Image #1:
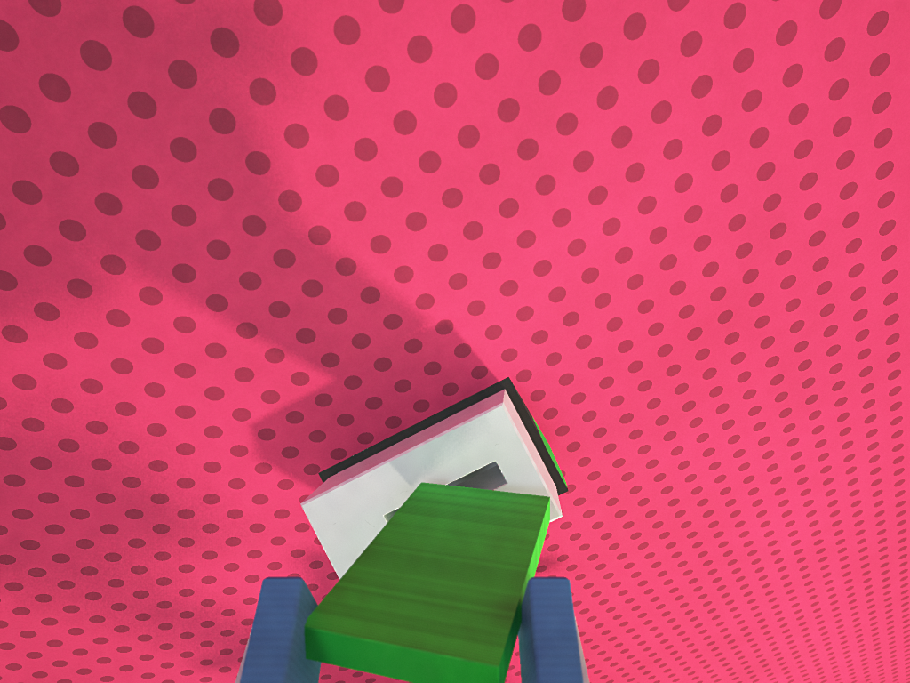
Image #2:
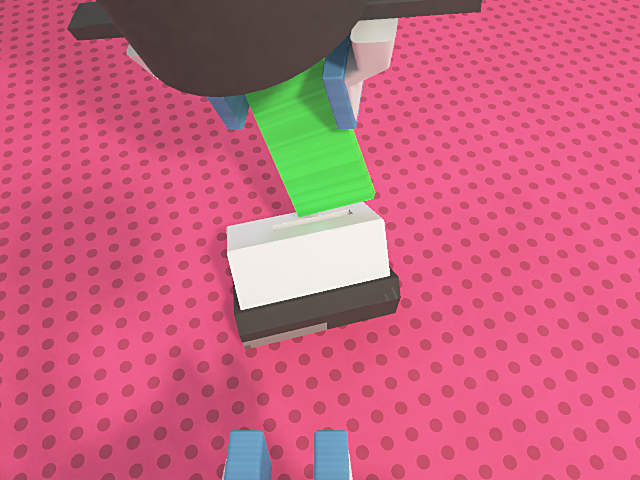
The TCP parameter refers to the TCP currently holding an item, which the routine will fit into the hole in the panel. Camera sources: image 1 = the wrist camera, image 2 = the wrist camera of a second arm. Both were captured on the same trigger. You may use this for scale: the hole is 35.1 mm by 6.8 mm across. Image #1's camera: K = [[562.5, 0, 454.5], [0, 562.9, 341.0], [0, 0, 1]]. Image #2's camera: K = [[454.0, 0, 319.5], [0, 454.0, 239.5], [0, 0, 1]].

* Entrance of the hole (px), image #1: (444, 499)
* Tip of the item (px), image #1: (483, 500)
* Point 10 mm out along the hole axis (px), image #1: (439, 512)
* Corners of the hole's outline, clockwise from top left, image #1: (383, 515), (495, 460), (507, 483), (394, 537)
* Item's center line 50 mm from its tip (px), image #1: (416, 623)
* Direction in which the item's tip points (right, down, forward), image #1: [0.29, -0.18, 0.94]
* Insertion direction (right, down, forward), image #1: [0.11, -0.06, 0.99]
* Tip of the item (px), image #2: (336, 205)
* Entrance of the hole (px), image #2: (312, 219)
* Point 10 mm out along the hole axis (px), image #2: (308, 197)
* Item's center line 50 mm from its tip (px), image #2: (291, 92)
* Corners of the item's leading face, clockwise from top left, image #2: (302, 211), (375, 192), (373, 199), (298, 217)
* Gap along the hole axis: 5.1 mm
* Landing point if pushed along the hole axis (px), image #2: (338, 216)
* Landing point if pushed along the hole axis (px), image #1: (485, 493)
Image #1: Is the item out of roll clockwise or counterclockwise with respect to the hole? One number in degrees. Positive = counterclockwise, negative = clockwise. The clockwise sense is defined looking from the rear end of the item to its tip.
-28
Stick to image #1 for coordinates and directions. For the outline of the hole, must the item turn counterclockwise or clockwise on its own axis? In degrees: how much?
Counterclockwise, 28 deg
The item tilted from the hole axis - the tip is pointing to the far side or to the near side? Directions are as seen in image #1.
Near side
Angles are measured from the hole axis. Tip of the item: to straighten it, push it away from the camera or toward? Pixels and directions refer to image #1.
Away
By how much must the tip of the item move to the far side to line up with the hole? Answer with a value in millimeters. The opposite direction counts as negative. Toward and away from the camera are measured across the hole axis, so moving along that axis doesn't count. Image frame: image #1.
+4.8
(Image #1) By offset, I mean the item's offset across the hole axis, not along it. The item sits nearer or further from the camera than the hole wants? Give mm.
Nearer, 4.8 mm.
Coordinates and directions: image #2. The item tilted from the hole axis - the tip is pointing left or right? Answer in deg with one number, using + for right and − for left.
+13
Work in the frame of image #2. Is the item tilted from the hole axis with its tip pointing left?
No
